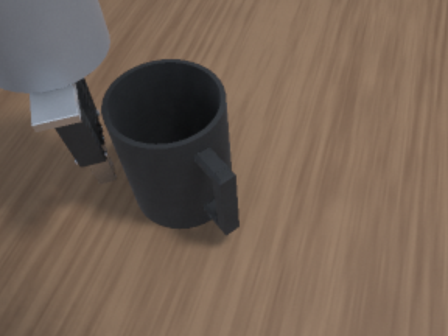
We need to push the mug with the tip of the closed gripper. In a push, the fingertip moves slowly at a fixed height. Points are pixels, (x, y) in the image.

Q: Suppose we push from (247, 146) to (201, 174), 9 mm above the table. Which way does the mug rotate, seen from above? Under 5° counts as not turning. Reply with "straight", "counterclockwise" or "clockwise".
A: straight
